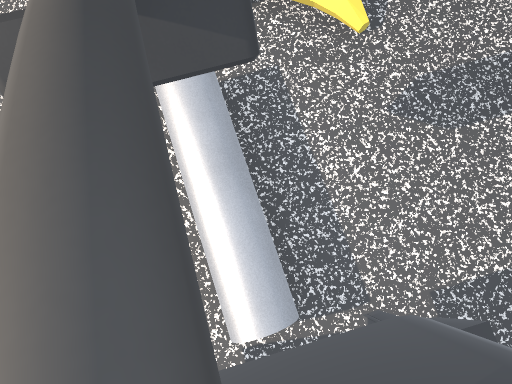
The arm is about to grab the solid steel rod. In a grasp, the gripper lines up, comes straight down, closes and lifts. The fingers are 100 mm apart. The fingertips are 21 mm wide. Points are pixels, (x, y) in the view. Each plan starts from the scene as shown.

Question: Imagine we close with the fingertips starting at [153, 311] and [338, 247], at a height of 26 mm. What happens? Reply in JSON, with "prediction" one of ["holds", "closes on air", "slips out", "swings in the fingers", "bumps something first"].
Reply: {"prediction": "slips out"}

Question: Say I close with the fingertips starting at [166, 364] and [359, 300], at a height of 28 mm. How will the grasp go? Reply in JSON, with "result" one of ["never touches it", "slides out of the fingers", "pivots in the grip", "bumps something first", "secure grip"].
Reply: {"result": "slides out of the fingers"}

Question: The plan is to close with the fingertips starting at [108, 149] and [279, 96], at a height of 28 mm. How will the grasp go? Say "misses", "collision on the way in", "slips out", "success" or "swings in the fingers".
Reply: slips out

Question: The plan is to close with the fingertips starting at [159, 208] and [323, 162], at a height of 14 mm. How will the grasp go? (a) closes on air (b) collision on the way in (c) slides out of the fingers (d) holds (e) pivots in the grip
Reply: d
